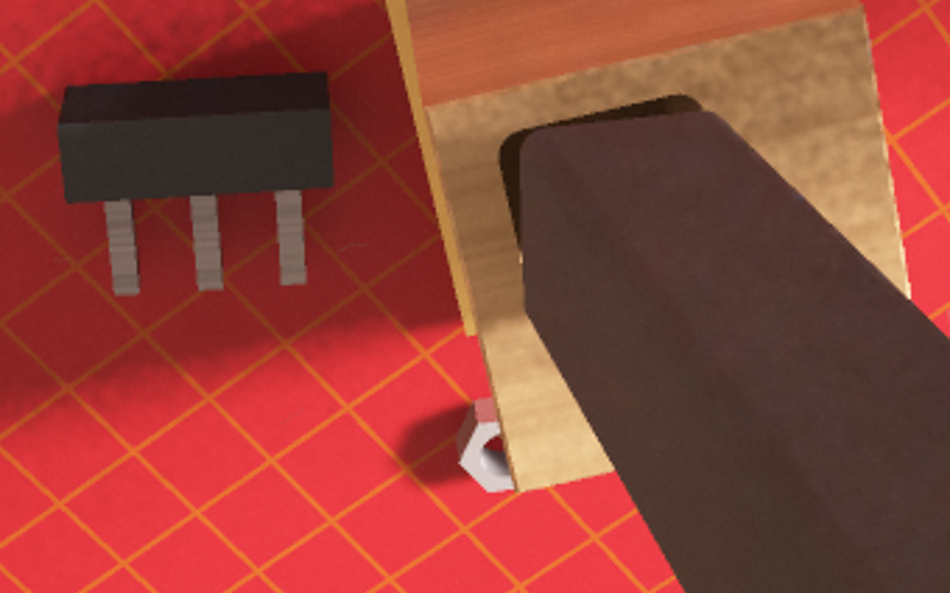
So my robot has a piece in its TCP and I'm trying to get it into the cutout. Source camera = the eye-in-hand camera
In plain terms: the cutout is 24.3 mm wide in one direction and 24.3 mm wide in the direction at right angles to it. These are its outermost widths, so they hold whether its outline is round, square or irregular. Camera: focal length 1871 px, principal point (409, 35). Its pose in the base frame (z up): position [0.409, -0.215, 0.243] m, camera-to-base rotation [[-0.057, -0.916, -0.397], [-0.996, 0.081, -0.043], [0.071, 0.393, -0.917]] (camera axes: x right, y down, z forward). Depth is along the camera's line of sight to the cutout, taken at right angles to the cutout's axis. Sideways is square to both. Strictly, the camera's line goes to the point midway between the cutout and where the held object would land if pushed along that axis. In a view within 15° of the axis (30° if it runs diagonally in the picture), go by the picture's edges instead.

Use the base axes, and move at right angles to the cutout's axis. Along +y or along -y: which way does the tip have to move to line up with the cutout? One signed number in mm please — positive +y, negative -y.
-0.3
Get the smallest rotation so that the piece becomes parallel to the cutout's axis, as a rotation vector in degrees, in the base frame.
[-8, 1, 1]
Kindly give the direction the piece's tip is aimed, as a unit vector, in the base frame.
[-0.10, 0.12, -0.99]
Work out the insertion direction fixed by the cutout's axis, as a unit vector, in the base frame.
[-0.11, -0.02, -0.99]
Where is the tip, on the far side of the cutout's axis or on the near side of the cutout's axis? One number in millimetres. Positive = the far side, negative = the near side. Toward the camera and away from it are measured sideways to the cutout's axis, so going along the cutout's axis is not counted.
-2.2
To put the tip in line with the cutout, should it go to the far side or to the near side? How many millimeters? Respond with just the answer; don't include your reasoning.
far side, 2.2 mm
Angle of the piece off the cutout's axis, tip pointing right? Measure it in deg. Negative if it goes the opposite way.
-7
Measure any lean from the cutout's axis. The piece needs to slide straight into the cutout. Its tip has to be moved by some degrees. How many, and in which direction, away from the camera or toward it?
3 degrees, away from the camera.
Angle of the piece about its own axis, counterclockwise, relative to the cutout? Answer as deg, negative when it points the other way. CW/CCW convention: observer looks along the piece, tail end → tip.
-10
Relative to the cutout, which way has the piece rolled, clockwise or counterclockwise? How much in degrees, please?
clockwise, 10 deg
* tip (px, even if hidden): (623, 217)
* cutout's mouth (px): (616, 208)
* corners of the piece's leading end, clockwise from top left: (522, 133), (720, 111), (719, 297), (528, 321)
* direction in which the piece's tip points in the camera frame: [-0.18, -0.29, 0.94]
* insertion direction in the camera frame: [-0.05, -0.29, 0.96]
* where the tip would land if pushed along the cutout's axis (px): (613, 190)
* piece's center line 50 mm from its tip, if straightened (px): (713, 439)
